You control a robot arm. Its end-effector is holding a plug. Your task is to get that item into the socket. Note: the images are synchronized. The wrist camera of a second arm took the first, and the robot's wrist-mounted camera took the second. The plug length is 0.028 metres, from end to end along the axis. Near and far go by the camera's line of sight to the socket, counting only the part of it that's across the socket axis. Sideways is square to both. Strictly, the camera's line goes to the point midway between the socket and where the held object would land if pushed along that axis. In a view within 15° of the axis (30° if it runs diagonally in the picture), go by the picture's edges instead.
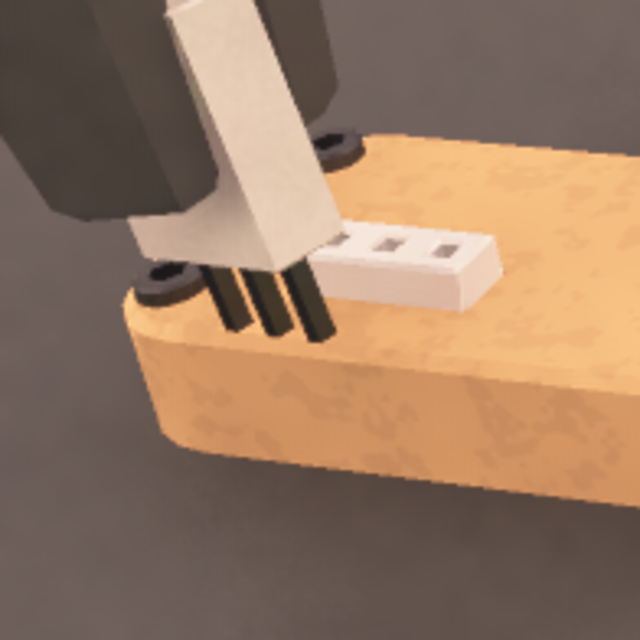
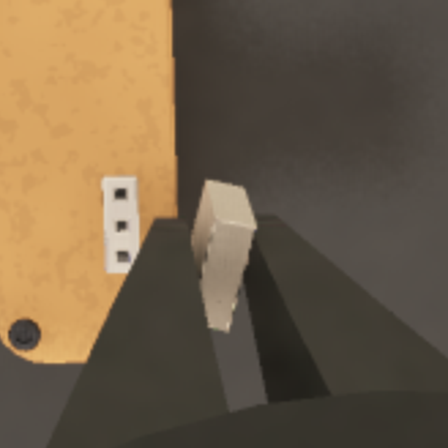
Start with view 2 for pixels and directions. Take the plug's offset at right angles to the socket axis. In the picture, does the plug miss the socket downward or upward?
It misses upward in the picture.

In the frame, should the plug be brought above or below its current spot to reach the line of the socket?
Below

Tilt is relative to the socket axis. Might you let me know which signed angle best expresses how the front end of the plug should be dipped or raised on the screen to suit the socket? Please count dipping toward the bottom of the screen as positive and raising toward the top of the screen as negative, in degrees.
+10°

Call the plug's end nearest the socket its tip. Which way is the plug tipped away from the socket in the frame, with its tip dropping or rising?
rising

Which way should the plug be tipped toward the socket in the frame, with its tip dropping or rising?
dropping

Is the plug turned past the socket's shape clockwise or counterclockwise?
clockwise

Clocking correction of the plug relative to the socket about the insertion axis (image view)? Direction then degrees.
CCW 15 deg

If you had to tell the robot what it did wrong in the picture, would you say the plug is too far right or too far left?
I'd say it's too far right.

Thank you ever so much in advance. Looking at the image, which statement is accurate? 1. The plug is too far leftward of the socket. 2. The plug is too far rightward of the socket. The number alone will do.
2

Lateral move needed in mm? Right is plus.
-14.3 mm

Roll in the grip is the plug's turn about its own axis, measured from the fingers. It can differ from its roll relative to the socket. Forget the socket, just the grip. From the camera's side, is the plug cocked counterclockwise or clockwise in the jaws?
clockwise

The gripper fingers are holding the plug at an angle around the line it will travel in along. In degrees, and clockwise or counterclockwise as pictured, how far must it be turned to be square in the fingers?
15 degrees, counterclockwise

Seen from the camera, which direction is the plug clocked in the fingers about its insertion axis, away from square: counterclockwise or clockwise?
clockwise

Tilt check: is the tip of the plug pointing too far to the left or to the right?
right

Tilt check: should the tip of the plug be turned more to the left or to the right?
left

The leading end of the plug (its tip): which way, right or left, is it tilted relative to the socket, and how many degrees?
Right, 2°
